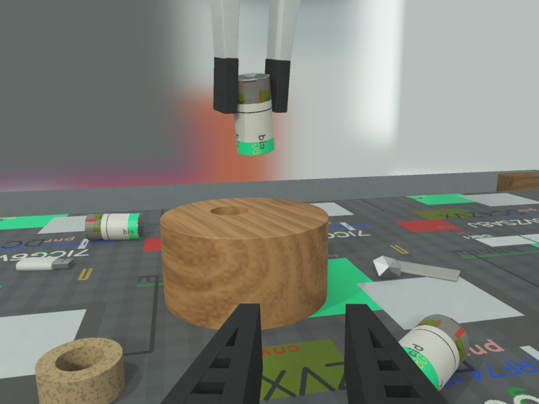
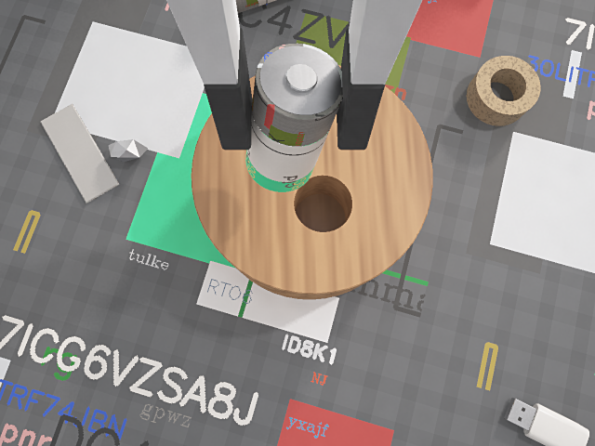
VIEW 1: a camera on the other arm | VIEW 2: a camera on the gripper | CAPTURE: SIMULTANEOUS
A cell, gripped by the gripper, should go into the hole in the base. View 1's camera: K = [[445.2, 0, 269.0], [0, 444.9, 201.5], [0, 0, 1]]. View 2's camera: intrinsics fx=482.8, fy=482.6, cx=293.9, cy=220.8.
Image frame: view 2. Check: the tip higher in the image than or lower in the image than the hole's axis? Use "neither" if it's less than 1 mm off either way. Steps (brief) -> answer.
Tip at (279, 161), hole at (323, 203)
Gap along the axis ≈ 42.5 mm
Pushed straight in, it lands at (282, 191)
Its miss has a component of 12.3 px toward the top of the picture
Scale that way ≈ 2.09 px/mm
Offset = 12.3 / 2.09 = 5.9 mm
So: Higher
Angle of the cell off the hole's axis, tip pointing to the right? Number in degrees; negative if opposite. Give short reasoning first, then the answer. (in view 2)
Tip at (279, 161)
50 mm back along its center line: (301, 79)
If it were straight, that would be at (273, 103)
The difference has a component of 27.2 px to the right
At about 3.56 px/mm, that's 27.2 / 3.56 = 7.6 mm
Its back end leans asin(7.6 / 50) = 9° that way, so its tip points to the left
So: -9
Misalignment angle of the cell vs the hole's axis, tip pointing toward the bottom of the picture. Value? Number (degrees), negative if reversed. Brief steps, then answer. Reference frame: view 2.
Tip at (279, 161)
50 mm back along its center line: (301, 79)
If it were straight, that would be at (273, 103)
The difference has a component of 25.5 px toward the top of the picture
At about 3.29 px/mm, that's 25.5 / 3.29 = 7.8 mm
Its back end leans asin(7.8 / 50) = 9° that way, so its tip points toward the bottom of the picture
So: 9
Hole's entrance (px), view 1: (229, 210)
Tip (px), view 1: (256, 149)
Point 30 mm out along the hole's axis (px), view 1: (228, 168)
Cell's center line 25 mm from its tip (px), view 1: (253, 114)
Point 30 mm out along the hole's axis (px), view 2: (327, 185)
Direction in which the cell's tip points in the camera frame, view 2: [-0.15, 0.35, 0.92]
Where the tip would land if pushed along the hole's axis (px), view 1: (256, 209)
